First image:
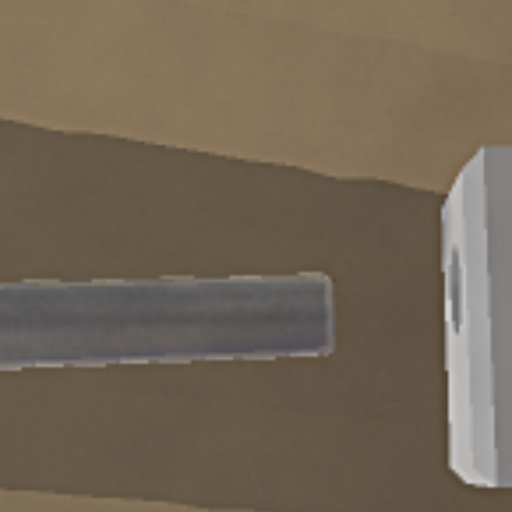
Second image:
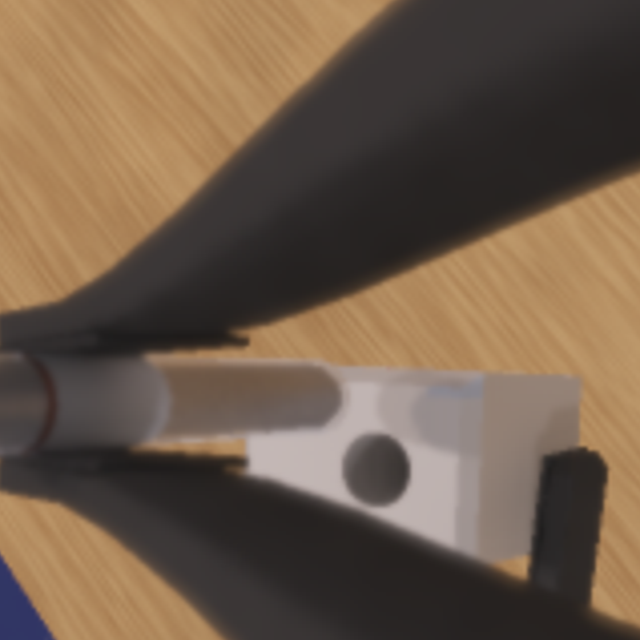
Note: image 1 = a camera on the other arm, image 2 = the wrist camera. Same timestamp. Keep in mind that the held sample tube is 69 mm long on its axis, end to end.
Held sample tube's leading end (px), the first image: x=333, y=314
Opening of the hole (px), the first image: x=455, y=289
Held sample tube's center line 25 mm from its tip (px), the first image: x=70, y=323
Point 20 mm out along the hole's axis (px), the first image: x=244, y=294
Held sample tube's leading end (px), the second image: x=320, y=397
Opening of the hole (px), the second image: x=375, y=469
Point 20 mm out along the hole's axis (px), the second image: x=287, y=477
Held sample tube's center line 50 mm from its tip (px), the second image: x=20, y=403
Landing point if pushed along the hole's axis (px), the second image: x=369, y=397
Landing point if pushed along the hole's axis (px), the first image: x=447, y=311
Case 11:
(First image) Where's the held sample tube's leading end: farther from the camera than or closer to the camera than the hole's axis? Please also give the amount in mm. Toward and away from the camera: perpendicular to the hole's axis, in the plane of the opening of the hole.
Farther, 8.3 mm
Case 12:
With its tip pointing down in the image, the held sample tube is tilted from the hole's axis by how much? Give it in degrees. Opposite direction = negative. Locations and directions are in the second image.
-1
